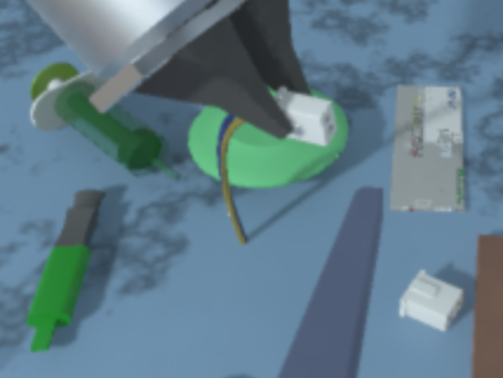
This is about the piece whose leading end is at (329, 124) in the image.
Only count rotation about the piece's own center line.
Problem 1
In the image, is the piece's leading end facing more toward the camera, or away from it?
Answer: toward
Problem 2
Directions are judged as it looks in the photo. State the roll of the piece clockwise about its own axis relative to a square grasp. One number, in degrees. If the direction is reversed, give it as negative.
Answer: -17.0
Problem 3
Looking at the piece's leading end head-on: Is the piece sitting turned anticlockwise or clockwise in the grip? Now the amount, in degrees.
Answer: anticlockwise, 17.0 deg
